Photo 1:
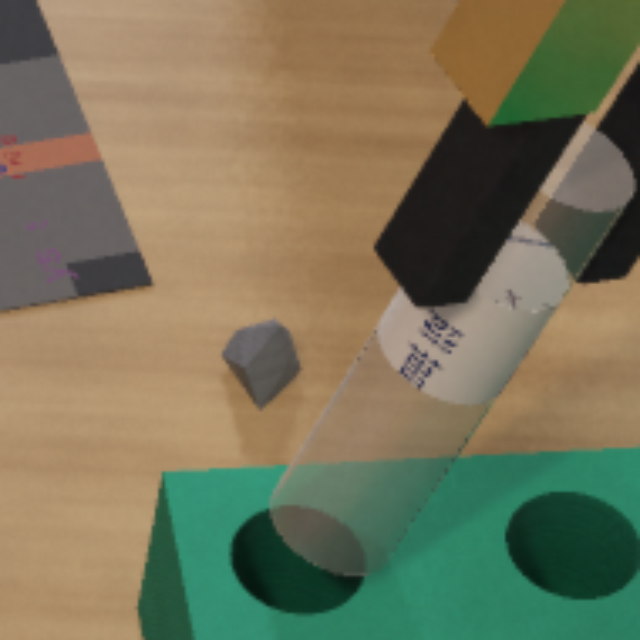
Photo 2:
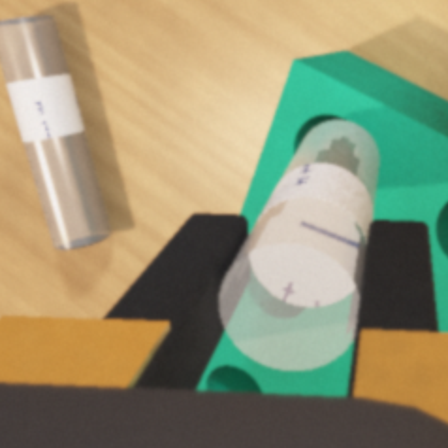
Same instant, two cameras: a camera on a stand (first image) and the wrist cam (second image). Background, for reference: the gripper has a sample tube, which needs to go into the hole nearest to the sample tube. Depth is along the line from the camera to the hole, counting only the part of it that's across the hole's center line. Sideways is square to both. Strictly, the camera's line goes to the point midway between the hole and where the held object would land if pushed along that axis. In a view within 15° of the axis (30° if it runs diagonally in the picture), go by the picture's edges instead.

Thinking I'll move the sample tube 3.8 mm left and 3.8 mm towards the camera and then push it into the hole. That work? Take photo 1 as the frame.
No. Swing the sample tube's rear end 14° left and 10° towards the camera, pivoting on its tip. Then make that move, and slide it straight in.
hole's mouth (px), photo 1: (297, 559)
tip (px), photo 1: (328, 528)
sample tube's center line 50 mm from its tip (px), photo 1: (460, 325)
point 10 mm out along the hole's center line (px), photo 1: (306, 523)
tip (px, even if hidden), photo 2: (339, 158)
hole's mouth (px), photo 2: (329, 154)
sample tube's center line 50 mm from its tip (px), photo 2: (318, 223)
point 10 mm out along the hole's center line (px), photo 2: (314, 161)
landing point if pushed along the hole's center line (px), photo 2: (346, 155)
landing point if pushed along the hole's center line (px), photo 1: (324, 547)

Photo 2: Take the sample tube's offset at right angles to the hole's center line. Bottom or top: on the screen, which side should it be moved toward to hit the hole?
top
